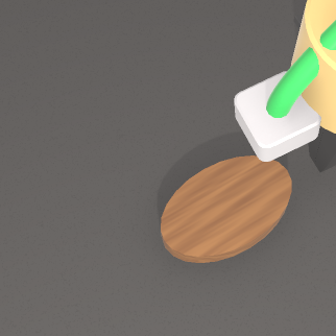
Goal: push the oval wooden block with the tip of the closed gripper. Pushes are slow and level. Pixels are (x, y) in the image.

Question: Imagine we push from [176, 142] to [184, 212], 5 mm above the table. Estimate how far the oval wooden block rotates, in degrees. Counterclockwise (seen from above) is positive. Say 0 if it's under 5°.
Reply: 27
